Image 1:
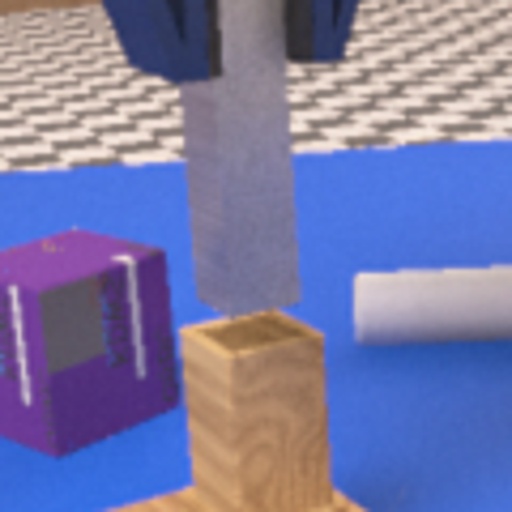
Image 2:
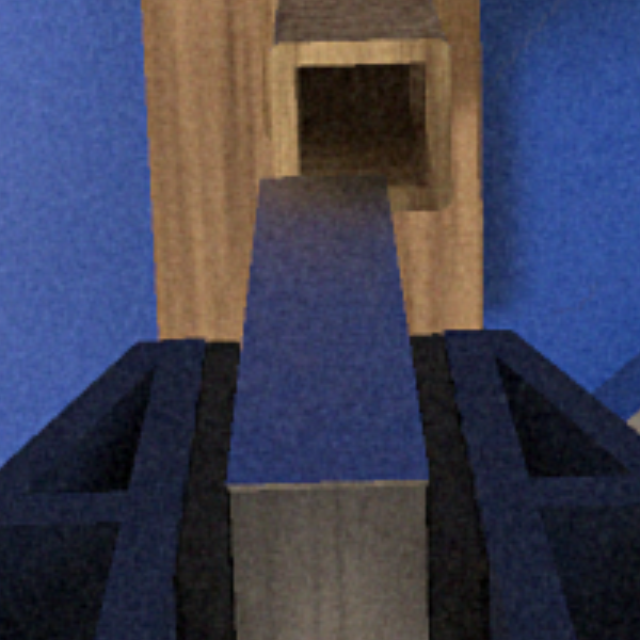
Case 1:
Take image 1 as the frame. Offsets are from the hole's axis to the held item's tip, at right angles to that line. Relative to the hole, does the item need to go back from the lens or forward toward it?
Back from the lens, 7.9 mm.
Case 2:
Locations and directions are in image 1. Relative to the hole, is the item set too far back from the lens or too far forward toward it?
Too far forward toward the lens, 7.9 mm.
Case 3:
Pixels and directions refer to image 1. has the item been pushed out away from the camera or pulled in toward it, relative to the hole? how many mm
pulled in toward the camera, 7.9 mm
